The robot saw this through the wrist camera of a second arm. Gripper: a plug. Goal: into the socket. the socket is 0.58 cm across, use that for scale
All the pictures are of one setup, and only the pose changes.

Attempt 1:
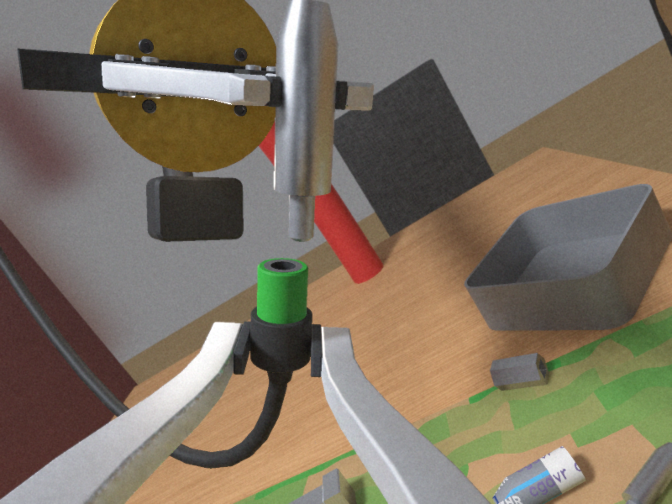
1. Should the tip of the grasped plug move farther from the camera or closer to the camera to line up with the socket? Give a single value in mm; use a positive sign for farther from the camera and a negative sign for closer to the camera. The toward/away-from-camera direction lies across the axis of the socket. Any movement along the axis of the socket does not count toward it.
+4.2
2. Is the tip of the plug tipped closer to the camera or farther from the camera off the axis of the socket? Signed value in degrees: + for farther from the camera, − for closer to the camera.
0

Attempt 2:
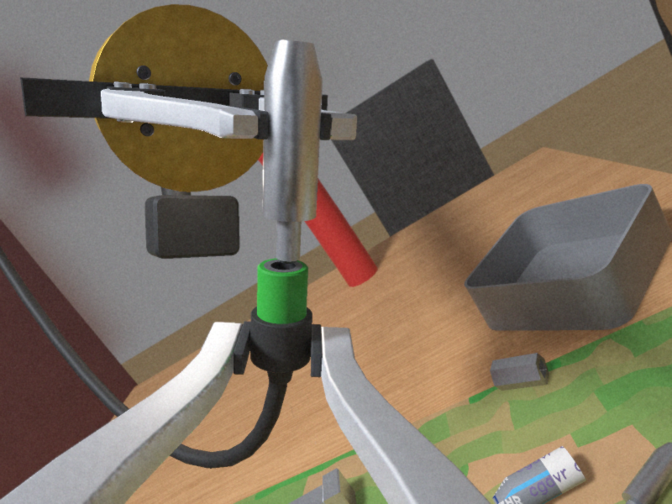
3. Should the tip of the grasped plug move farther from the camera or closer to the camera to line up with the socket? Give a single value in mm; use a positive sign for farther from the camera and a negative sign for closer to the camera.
-0.4
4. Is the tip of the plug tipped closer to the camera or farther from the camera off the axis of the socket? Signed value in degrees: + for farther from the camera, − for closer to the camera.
0

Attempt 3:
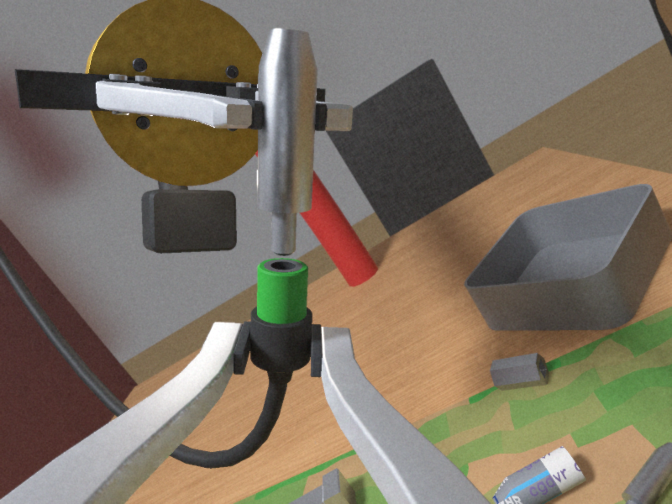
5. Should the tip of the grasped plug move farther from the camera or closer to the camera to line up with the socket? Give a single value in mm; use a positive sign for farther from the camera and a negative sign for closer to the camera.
-0.1
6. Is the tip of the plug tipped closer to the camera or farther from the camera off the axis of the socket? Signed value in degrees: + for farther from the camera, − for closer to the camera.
0

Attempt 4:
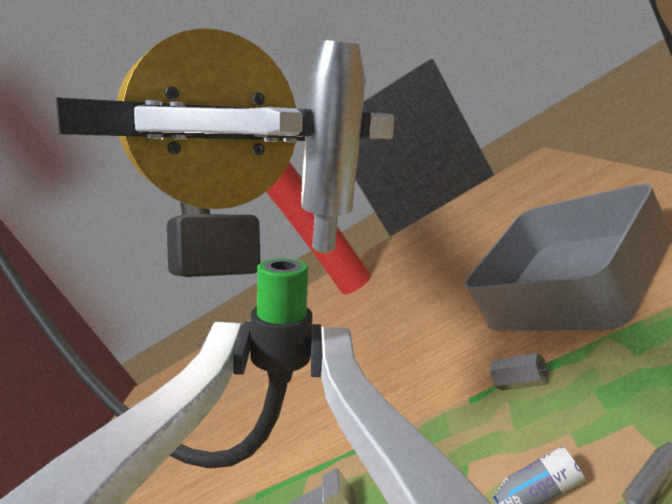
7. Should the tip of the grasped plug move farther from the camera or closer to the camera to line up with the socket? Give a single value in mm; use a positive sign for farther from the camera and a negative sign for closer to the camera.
-6.5
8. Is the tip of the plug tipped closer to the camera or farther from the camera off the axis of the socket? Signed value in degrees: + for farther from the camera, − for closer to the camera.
+5

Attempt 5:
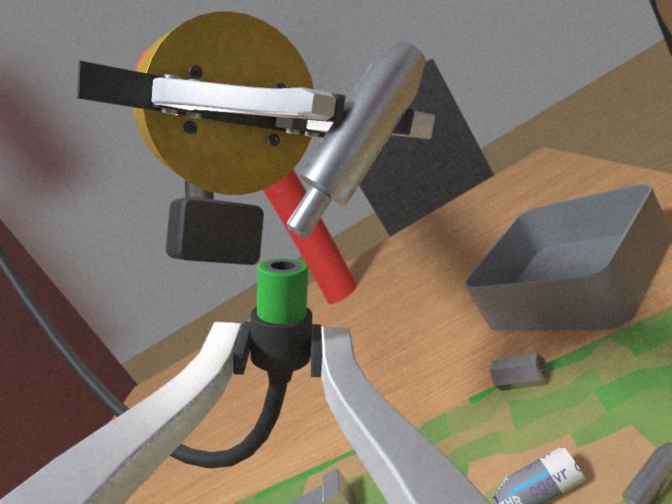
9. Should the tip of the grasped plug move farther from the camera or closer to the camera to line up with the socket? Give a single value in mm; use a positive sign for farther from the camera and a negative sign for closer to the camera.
+5.3
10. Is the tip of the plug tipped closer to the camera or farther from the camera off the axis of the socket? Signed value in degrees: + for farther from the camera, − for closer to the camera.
-17

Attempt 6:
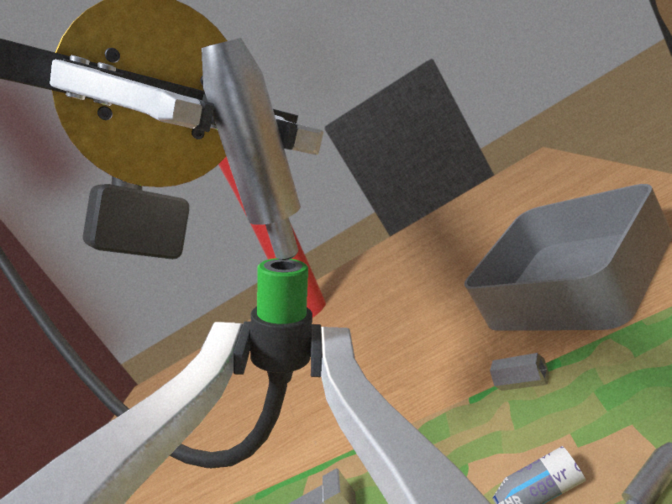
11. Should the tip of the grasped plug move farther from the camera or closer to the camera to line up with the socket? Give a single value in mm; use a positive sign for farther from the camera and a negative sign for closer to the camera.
-0.6
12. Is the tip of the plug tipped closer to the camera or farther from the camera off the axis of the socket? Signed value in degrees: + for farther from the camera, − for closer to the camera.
+6

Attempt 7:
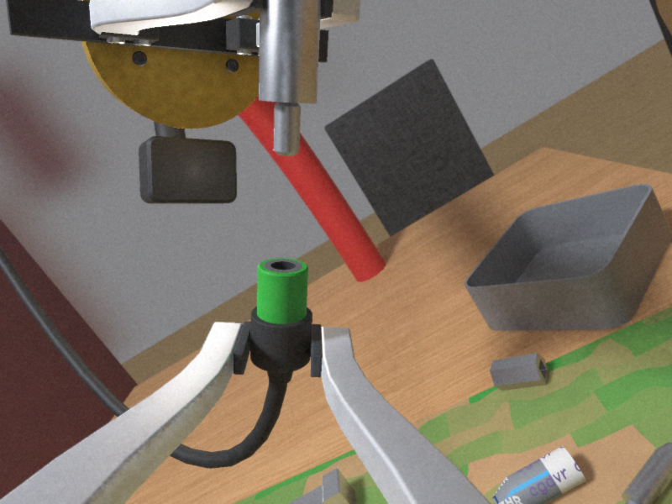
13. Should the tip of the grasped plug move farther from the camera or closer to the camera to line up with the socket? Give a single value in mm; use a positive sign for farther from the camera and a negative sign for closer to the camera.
0.0
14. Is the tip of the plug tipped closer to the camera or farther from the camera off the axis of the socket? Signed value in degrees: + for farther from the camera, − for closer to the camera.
0

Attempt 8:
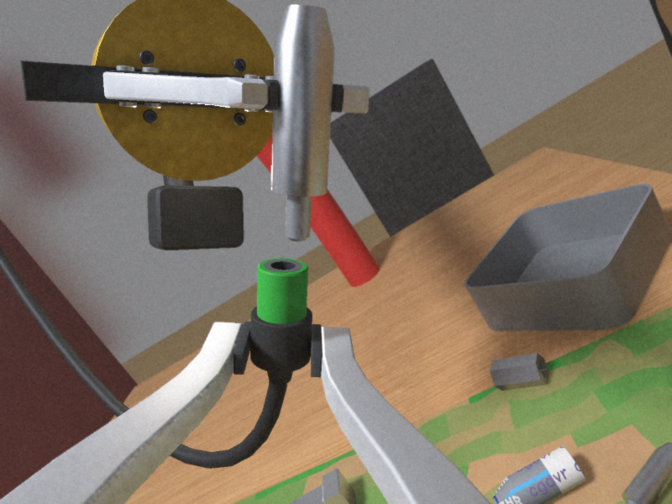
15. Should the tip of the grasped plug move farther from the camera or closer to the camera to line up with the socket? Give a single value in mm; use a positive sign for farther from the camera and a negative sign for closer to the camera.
+2.0
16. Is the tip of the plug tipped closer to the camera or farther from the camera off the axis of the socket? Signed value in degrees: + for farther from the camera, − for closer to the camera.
0
